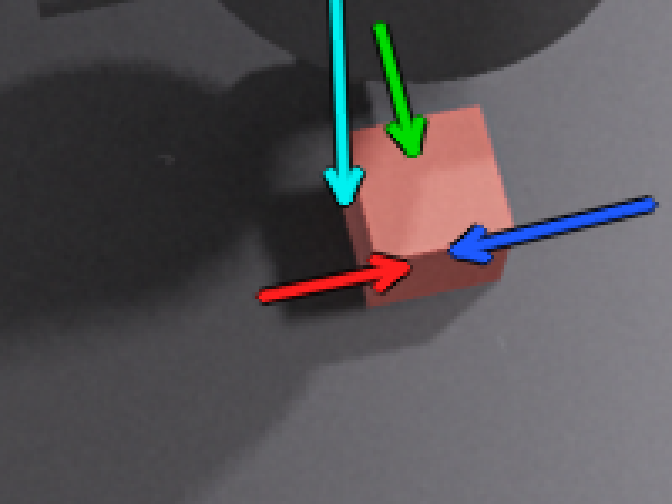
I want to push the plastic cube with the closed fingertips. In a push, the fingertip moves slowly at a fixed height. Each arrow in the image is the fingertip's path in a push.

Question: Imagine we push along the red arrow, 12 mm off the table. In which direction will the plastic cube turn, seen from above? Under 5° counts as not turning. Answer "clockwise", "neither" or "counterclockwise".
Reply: counterclockwise

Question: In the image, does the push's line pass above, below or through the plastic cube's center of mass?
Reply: Below it

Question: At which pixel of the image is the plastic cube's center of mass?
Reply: (423, 207)

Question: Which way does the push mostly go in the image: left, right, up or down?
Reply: right

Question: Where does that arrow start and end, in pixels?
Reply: From (263, 296) to (402, 267)
